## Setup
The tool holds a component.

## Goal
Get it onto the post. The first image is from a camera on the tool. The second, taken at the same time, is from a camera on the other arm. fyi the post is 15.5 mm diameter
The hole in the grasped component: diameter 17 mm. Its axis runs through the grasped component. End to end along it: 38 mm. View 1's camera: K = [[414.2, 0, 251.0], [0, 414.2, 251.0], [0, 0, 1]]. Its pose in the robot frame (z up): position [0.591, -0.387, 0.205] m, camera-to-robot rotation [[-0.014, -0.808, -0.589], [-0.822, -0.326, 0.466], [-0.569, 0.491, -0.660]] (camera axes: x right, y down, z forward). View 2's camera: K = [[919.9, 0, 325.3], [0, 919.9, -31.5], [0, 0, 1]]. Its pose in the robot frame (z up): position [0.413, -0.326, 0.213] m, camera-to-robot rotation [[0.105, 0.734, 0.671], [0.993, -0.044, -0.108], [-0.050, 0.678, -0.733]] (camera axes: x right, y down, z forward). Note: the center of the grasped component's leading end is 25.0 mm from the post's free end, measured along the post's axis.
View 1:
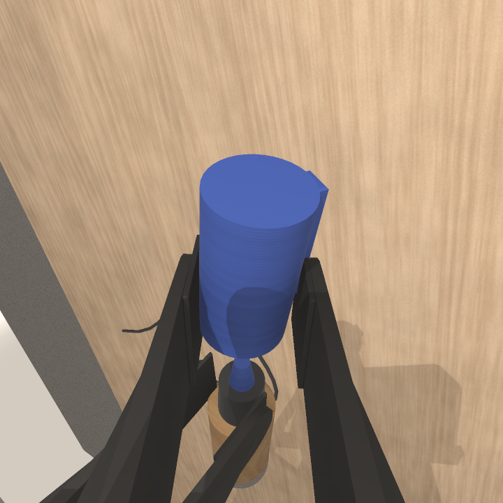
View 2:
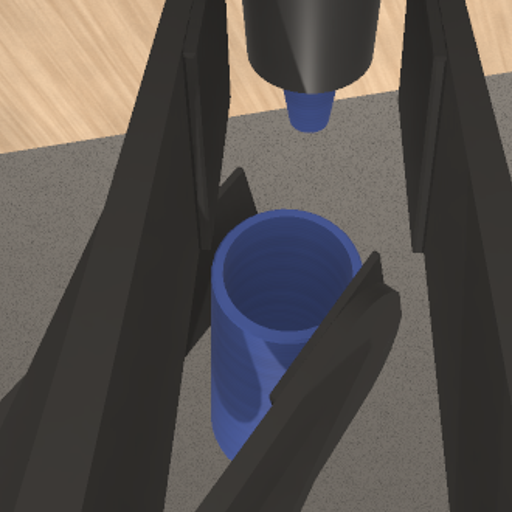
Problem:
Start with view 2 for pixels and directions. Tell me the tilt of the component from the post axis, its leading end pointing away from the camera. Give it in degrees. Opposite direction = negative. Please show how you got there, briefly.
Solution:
Leading end at (288, 270)
20 mm back along its center line: (280, 350)
If it were straight, that would be at (288, 356)
The difference has a component of 5.8 px further from the camera
At about 6.46 px/mm, that's 5.8 / 6.46 = 0.9 mm
Its rear end leans asin(0.9 / 20) = 3° that way, so its leading end points nearer to the camera
So: -3
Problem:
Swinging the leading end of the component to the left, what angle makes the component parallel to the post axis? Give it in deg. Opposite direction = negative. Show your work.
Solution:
Leading end at (288, 270)
20 mm back along its center line: (280, 350)
If it were straight, that would be at (288, 356)
The difference has a component of 7.7 px to the left
At about 6.97 px/mm, that's 7.7 / 6.97 = 1.1 mm
Its rear end leans asin(1.1 / 20) = 3° that way, so its leading end points to the right
So: 3
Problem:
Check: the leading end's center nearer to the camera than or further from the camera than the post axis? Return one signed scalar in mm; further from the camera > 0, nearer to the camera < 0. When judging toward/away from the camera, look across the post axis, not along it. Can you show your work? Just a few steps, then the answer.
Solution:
View 2: leading end at (288, 270), post at (309, 118)
View 1: leading end at (242, 320), post at (242, 361)
Let g be the gap along the axis, d the offset away from view 2's camera, and s the offset to the right in view 2
s ≈ -2.4 mm
In view 2 it looks 19.6 mm out along the axis: 0.7 g - 0.71 d - 0.01 s = 19.6
In view 1 it looks 9.0 mm out along the axis: 0.49 g + 0.68 d + 0.55 s = 9.0
Solving: g = 25.1 mm, d = -2.9 mm
So: -2.9
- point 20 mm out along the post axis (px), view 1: (242, 319)
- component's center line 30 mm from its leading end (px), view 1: (255, 223)
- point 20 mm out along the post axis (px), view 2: (307, 228)
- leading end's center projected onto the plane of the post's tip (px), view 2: (288, 136)
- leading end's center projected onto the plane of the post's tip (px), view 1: (241, 373)
